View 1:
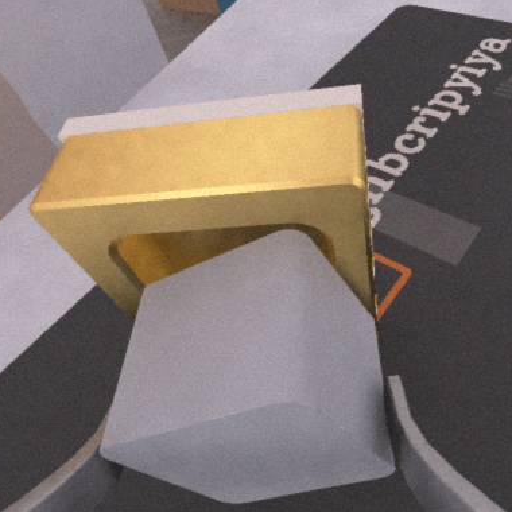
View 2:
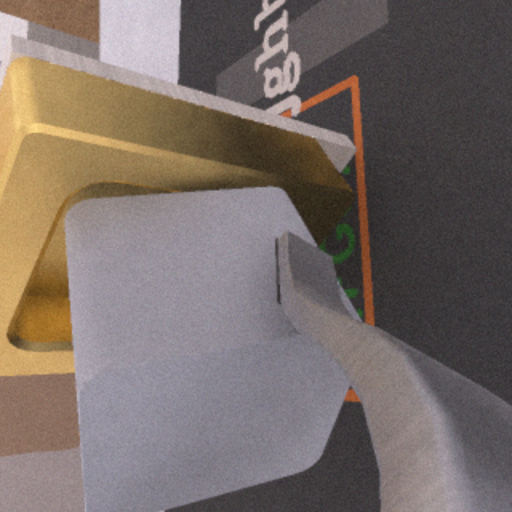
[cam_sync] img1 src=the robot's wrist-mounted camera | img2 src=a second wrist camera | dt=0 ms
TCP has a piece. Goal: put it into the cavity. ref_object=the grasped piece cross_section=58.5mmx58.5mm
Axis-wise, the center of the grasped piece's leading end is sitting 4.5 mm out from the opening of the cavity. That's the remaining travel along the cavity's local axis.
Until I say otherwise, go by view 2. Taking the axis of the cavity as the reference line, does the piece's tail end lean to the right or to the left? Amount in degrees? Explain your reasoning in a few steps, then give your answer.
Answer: Leading end at (178, 274)
30 mm back along its center line: (203, 360)
If it were straight, that would be at (209, 366)
The difference has a component of 4.2 px to the left
At about 4.17 px/mm, that's 4.2 / 4.17 = 1.0 mm
Its tail end leans asin(1.0 / 30) = 2° that way, so its leading end points to the right
Answer: 2° left

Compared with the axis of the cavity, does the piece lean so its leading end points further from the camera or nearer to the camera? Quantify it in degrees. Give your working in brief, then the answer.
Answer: If it were straight, the piece would be seen about 53° from end-on
It's seen about 47° from end-on
Its tail end leans 53 - 47 = 6° nearer to the camera, so its leading end points further from the camera
Answer: 6° further

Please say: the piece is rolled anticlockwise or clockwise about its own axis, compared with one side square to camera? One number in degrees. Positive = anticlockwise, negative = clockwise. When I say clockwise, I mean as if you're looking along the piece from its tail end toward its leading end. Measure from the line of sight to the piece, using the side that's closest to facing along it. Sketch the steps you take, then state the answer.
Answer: Across its leading end, its midline runs from (69, 287) to (274, 262)
Square to the camera, that would run from (74, 306) to (275, 244)
So it's rolled about 15° clockwise
Answer: -15

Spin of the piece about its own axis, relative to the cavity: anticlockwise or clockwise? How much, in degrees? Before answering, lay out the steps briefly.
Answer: Across its leading end, its midline runs from (69, 287) to (274, 262)
Matched to the cavity, that would run from (74, 259) to (264, 286)
So it's rolled about 20° anticlockwise
Answer: 20° anticlockwise

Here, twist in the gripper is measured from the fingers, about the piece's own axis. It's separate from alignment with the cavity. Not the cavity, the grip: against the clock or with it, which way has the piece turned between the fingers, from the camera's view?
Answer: against

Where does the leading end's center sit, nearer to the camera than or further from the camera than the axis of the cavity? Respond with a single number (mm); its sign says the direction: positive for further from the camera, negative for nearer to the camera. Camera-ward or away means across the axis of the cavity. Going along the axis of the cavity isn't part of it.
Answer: -4.8

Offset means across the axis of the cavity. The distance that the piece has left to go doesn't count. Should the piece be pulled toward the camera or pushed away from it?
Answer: pushed
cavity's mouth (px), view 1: (240, 293)
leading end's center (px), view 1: (264, 309)
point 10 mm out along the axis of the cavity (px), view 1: (236, 320)
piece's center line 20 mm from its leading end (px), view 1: (262, 363)
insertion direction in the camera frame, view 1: [0.03, -0.81, 0.59]
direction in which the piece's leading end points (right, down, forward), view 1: [-0.03, -0.74, 0.67]
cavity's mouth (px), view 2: (153, 280)
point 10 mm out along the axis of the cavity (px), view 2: (161, 307)
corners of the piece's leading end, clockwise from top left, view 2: (62, 199), (292, 184), (259, 326), (74, 357)
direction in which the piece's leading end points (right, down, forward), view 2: [-0.33, -0.59, 0.74]
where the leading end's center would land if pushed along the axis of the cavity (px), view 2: (174, 262)
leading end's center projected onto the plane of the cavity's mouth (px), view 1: (266, 297)

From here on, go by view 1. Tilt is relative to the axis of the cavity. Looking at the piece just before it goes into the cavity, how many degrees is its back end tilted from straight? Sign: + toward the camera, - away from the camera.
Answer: +6°

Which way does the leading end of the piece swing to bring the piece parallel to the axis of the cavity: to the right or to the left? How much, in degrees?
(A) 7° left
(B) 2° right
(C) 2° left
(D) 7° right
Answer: B

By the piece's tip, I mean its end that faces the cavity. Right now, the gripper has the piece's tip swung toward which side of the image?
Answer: Left
